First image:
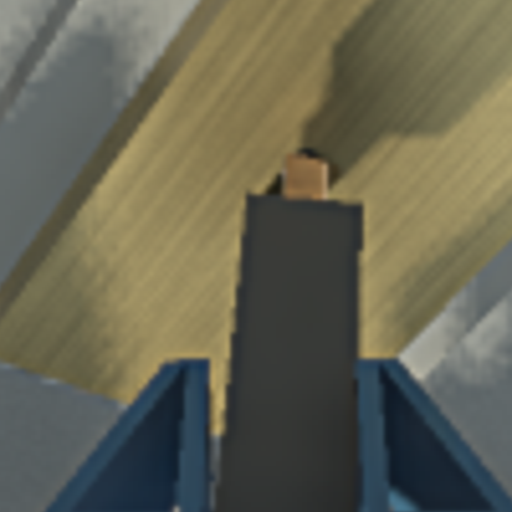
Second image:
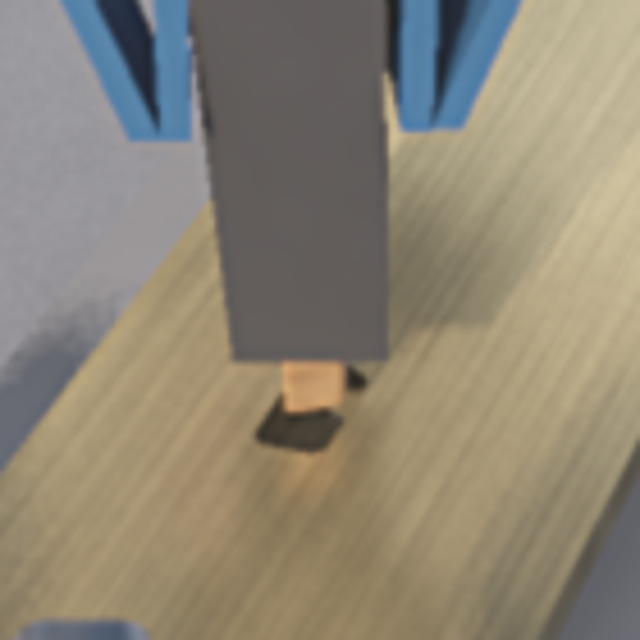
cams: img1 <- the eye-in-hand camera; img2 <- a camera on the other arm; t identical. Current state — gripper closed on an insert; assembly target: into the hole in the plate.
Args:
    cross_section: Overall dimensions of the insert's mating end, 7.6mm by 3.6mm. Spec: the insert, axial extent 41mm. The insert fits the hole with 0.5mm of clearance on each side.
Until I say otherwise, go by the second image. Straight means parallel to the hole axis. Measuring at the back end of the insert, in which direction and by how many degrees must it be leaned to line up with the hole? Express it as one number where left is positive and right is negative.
-2°
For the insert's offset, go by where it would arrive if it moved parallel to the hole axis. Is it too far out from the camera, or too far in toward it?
Too far out from the camera, 2 mm.
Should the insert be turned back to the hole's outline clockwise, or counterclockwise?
clockwise
